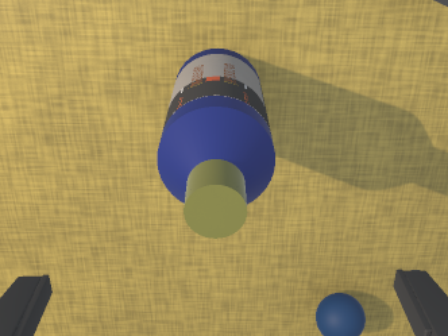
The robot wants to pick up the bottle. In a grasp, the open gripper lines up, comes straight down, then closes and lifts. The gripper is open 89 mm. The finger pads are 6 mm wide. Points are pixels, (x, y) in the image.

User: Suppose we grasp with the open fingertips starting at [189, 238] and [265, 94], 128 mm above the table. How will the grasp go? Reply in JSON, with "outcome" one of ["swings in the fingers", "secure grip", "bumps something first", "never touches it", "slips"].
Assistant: {"outcome": "secure grip"}
